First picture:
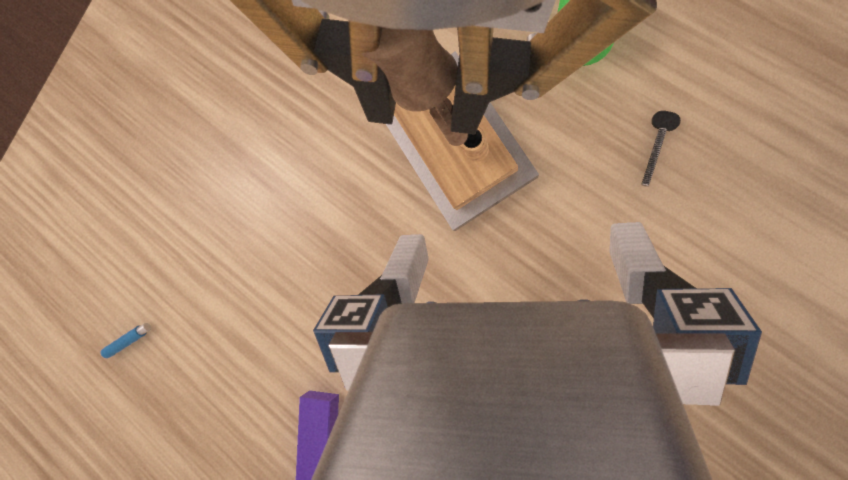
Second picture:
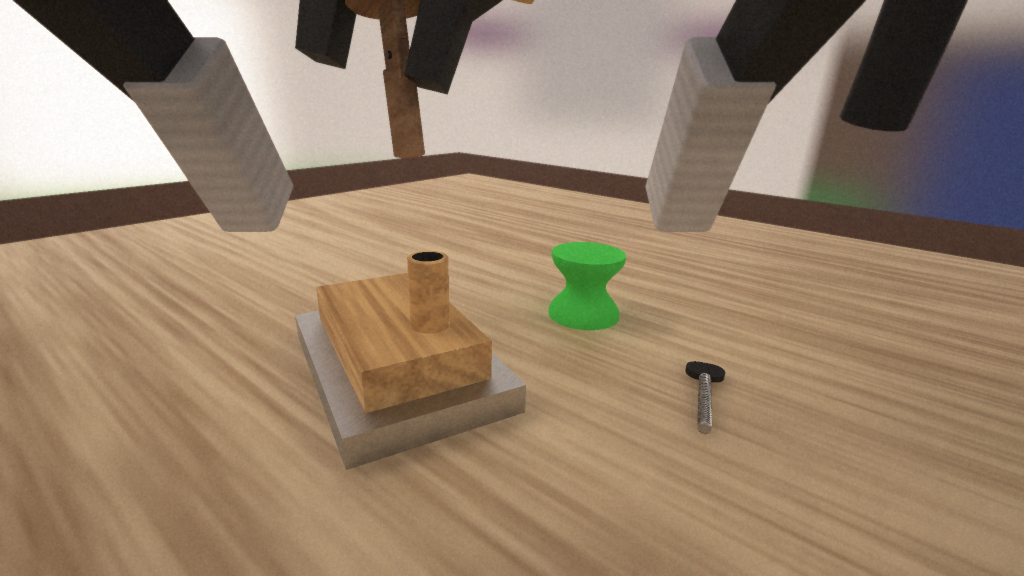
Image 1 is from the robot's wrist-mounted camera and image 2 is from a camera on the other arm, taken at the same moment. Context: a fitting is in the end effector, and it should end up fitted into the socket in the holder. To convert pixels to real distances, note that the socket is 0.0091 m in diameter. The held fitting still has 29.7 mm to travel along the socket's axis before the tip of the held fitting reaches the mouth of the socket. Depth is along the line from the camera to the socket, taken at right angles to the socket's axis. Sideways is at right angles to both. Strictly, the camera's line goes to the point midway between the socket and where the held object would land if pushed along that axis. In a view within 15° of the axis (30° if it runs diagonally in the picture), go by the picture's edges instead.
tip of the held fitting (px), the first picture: [457, 136]
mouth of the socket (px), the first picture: [472, 138]
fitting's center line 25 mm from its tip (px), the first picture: [436, 101]
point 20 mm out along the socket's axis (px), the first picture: [466, 125]
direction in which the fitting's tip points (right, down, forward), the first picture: [0.35, 0.25, 0.90]
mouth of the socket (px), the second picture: [427, 256]
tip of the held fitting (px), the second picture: [409, 155]
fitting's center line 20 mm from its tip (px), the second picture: [399, 74]
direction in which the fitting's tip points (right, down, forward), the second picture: [0.10, 0.98, 0.14]
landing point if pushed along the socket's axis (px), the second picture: [414, 264]
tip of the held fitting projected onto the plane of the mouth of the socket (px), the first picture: [467, 154]
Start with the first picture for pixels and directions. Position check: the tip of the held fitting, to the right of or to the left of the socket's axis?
left
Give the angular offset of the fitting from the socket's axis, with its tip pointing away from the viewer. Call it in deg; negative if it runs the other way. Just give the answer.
-15
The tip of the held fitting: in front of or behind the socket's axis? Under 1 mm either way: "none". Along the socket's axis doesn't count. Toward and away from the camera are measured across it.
in front
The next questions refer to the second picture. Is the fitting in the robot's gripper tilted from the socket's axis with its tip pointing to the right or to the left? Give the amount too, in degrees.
5° right
